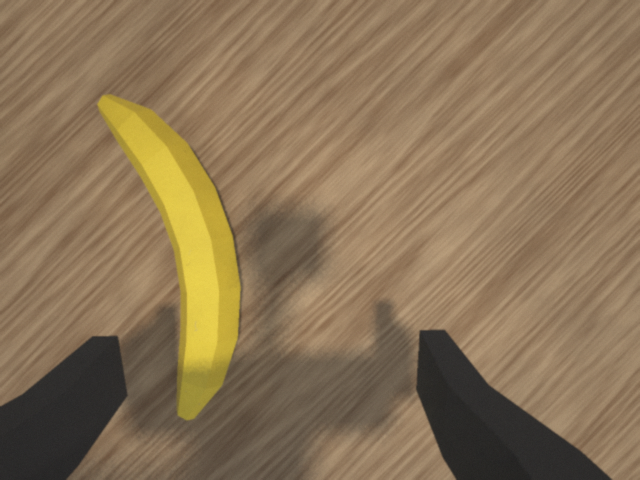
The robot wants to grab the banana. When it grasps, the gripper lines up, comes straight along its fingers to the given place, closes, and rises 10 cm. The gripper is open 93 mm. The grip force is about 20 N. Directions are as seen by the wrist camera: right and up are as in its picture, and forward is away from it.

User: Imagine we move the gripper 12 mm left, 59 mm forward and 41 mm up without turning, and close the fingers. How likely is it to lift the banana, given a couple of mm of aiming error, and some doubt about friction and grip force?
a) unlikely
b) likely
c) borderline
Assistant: c
